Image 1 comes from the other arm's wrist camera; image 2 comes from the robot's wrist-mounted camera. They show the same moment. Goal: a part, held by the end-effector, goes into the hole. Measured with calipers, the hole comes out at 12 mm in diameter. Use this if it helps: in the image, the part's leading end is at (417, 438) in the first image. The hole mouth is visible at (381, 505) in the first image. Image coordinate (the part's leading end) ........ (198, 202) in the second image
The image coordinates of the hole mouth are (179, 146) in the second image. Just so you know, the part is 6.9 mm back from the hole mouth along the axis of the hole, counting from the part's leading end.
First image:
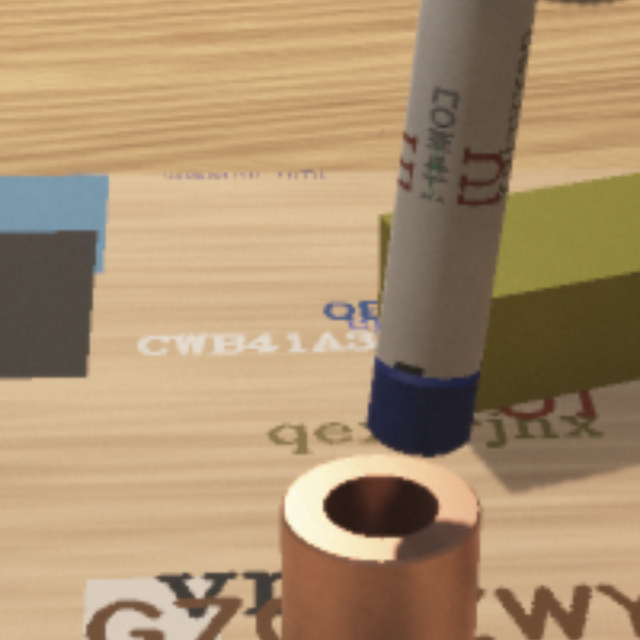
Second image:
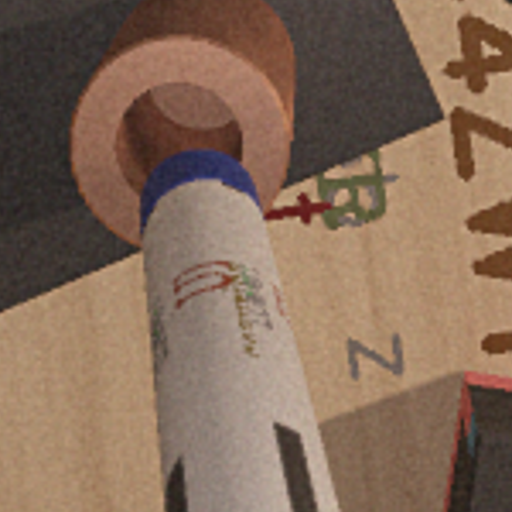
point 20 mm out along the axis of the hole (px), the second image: (160, 203)
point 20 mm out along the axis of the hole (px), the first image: (384, 333)
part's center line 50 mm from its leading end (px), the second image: (245, 482)
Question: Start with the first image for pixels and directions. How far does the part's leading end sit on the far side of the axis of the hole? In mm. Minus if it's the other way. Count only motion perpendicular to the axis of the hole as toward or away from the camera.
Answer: +2.1
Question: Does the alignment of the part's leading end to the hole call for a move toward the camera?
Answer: yes
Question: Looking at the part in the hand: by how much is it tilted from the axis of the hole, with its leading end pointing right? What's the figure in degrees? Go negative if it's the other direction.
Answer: -6
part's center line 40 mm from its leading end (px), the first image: (471, 50)
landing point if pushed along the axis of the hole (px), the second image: (203, 182)
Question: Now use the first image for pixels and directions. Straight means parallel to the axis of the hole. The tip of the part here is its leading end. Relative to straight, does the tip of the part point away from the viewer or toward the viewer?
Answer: toward
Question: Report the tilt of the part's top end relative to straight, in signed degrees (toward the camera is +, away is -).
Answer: -7°
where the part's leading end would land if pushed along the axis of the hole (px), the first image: (415, 495)
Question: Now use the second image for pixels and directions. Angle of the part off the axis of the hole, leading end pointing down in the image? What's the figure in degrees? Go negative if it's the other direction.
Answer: -6
